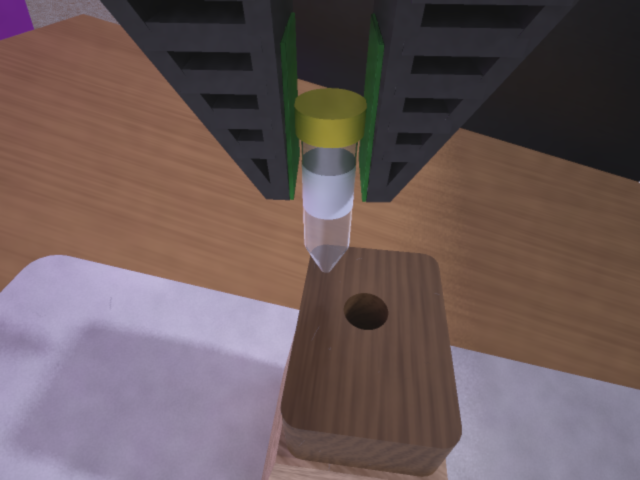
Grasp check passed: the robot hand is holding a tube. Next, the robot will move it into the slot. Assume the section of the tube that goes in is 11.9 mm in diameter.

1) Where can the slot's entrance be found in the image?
(365, 310)
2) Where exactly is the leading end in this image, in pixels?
(326, 268)
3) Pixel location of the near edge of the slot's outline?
(365, 330)
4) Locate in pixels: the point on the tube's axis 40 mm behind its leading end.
(329, 142)
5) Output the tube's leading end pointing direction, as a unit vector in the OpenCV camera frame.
[-0.01, 0.72, 0.69]
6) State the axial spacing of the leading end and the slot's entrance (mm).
8.7 mm
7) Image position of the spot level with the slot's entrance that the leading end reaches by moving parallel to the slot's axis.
(325, 287)
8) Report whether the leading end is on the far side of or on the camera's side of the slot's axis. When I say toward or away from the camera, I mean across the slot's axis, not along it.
far side
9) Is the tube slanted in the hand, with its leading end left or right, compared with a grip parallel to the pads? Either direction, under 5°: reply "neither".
neither
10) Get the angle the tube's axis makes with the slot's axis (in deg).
0°
